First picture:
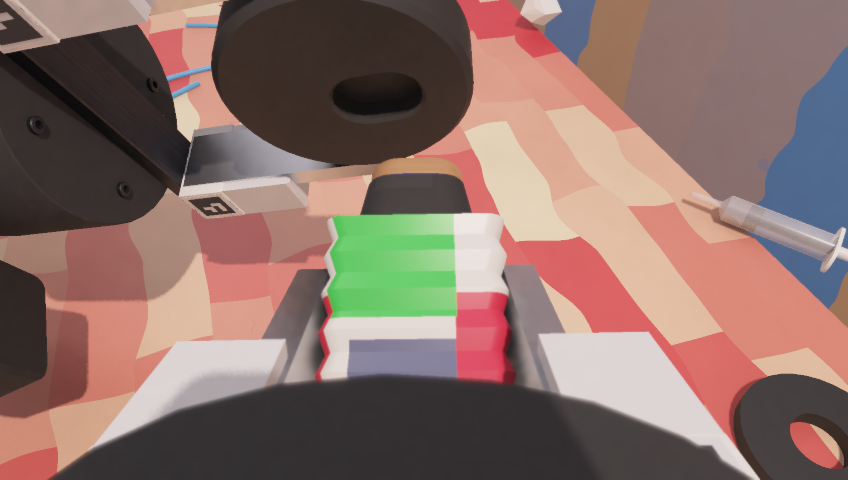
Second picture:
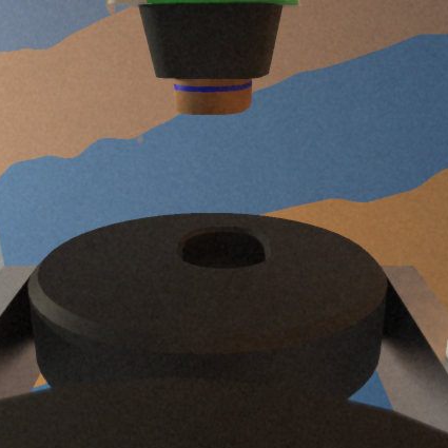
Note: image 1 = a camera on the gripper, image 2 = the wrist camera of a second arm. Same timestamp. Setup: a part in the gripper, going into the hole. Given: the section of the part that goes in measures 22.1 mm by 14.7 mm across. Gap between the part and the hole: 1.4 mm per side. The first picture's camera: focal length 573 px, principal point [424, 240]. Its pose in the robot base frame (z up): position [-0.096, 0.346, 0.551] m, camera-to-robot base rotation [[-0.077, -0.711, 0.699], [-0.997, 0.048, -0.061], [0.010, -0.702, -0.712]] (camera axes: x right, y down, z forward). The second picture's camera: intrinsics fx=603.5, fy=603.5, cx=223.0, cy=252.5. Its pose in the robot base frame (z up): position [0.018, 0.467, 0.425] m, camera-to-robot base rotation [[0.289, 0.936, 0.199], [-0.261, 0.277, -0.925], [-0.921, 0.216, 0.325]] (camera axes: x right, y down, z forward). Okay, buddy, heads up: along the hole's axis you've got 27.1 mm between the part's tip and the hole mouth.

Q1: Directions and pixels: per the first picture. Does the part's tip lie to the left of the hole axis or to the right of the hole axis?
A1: right
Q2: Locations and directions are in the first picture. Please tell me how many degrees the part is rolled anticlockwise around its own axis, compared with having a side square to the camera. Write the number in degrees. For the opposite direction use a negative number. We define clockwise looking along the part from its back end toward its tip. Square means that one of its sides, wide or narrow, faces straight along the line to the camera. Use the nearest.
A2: +2
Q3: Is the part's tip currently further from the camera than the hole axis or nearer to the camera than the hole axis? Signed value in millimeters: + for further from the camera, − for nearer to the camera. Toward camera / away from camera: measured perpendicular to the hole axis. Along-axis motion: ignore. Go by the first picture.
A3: -5.1
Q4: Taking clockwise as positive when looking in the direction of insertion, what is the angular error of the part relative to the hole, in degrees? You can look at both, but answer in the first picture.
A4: 12°
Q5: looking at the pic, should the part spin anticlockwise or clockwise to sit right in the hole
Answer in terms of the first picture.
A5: anticlockwise
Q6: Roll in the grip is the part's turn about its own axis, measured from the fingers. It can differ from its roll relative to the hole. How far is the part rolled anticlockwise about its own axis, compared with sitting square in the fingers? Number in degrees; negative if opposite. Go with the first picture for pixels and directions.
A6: 0
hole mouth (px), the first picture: [377, 99]
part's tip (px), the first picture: [416, 174]
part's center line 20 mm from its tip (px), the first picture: [417, 247]
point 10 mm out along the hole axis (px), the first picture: [376, 129]
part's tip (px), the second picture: [214, 108]
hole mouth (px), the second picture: [223, 245]
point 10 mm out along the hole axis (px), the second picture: [223, 199]
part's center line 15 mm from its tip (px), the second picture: [213, 34]
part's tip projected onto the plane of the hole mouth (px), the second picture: [215, 229]
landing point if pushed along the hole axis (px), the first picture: [416, 87]
